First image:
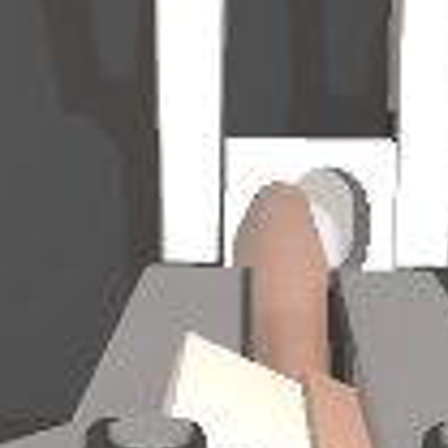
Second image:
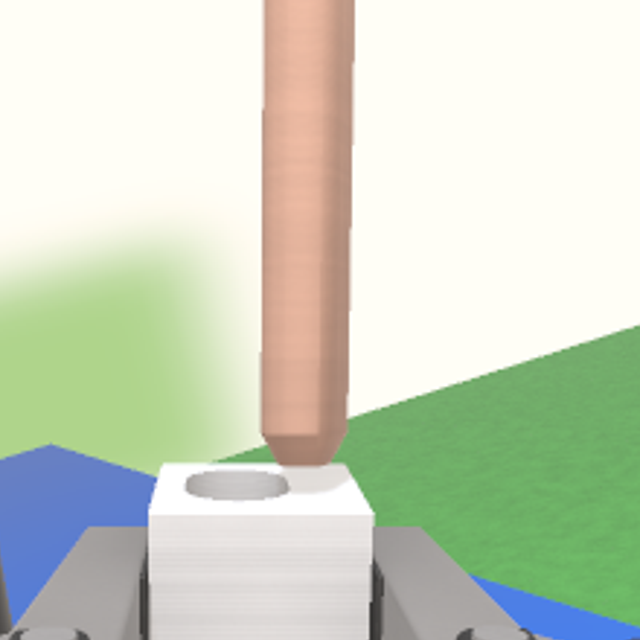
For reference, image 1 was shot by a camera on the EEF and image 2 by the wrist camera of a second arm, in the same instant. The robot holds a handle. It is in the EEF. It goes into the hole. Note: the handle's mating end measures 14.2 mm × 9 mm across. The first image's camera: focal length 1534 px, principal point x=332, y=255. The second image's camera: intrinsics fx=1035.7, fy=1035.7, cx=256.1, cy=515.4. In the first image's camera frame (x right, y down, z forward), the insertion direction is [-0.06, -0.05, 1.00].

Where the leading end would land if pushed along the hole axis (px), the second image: x=304, y=485
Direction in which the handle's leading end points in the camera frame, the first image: [-0.06, -0.16, 0.99]
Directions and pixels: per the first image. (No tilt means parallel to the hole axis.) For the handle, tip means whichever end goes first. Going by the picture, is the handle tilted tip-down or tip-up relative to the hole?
tip-up
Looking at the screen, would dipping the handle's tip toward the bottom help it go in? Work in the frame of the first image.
Yes
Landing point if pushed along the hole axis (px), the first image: x=271, y=222
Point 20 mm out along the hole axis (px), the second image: x=237, y=322
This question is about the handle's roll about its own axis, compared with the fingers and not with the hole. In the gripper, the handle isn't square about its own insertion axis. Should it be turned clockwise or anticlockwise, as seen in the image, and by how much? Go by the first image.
anticlockwise, 25°
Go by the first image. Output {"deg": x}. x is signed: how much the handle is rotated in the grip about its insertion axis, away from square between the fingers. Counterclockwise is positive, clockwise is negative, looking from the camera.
{"deg": -25}
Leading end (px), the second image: x=304, y=464
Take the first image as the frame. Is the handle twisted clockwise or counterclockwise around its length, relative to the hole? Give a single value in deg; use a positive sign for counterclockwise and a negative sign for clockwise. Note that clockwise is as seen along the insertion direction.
-25
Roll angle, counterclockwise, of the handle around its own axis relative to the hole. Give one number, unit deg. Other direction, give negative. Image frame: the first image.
-25
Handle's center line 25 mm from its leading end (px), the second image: x=306, y=259
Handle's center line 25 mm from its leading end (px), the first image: x=274, y=250
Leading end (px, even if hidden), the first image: x=271, y=223
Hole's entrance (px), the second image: x=236, y=484
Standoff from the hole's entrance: 2.7 mm
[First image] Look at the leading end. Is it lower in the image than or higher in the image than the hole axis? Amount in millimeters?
0.6 mm higher
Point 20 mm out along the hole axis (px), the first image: x=334, y=231
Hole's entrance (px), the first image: x=326, y=226
